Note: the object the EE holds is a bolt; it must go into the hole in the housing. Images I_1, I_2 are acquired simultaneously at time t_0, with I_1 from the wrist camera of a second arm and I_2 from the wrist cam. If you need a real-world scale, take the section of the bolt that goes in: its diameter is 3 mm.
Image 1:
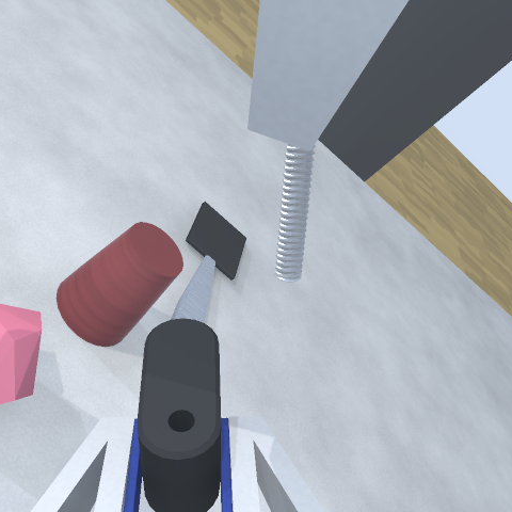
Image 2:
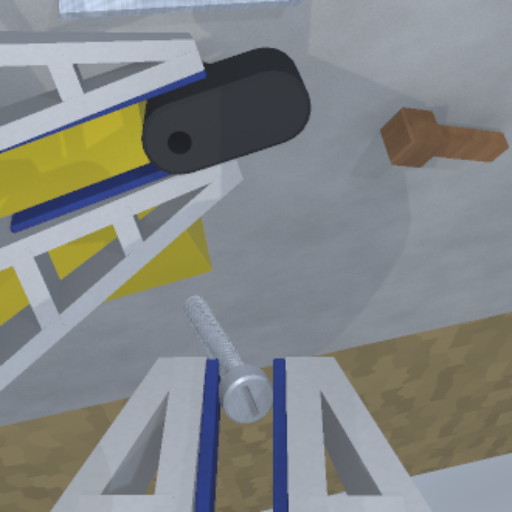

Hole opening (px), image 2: [179, 142]
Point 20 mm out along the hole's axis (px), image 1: [176, 315]
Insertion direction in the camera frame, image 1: [0.00, 0.78, 0.63]
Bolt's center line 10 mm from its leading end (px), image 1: [296, 188]
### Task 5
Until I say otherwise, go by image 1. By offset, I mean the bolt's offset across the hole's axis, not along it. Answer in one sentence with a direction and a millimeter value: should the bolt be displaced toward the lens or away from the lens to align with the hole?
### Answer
It should be displaced 1 mm away from the lens.
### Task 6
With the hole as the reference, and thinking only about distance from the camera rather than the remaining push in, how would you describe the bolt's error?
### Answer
Closer to the camera than the target
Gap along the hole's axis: 28 mm
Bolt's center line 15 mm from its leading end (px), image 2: [228, 363]
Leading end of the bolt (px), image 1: [287, 276]
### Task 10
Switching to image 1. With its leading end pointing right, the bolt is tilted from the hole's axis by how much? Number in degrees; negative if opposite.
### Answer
-2
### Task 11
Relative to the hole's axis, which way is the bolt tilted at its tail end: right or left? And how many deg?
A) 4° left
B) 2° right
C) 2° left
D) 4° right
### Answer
B
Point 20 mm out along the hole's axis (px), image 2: [178, 192]
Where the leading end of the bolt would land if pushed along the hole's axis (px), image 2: [193, 217]
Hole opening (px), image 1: [181, 420]
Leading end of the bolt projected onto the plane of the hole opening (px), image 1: [272, 433]
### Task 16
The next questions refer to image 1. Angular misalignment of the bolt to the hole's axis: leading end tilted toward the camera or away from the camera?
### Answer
Toward
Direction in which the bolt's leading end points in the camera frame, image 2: [-0.30, -0.27, 0.92]
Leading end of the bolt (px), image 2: [194, 305]
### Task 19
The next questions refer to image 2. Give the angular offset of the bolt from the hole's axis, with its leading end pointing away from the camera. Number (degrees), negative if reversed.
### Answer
3
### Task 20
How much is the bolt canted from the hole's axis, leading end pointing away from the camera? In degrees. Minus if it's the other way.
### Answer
3
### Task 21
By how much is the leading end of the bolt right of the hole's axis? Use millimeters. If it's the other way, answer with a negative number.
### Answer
2
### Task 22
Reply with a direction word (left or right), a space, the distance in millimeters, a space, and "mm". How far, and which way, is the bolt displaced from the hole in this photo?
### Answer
right 2 mm
